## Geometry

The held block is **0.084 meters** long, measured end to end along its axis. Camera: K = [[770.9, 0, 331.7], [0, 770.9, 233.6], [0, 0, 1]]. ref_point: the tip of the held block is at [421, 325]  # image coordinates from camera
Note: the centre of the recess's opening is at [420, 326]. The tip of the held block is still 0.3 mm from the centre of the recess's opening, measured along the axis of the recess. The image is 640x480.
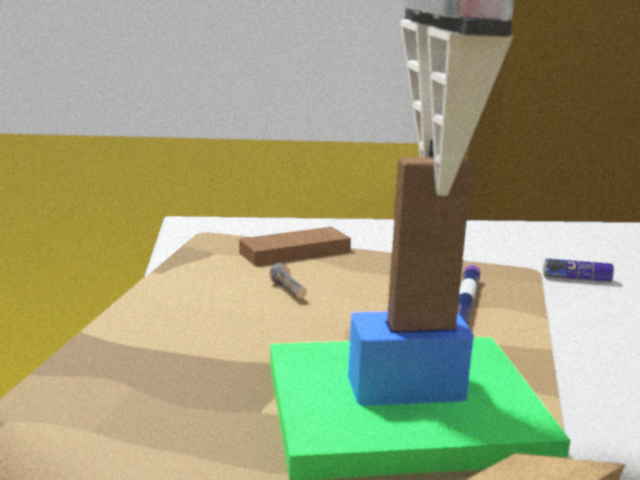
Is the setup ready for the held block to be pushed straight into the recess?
Yes. It's lined up and straight, so guide it straight in.
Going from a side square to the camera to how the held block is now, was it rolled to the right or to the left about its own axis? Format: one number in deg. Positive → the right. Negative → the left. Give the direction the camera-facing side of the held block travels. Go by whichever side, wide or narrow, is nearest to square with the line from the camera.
17
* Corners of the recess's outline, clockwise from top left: [384, 320], [449, 319], [458, 331], [390, 333]
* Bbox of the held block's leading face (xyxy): [388, 320, 453, 331]
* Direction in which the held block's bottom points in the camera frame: [-0.04, 0.94, 0.33]
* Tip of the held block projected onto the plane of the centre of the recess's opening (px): [421, 326]
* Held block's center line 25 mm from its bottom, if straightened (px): [425, 278]
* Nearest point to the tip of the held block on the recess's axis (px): [420, 325]
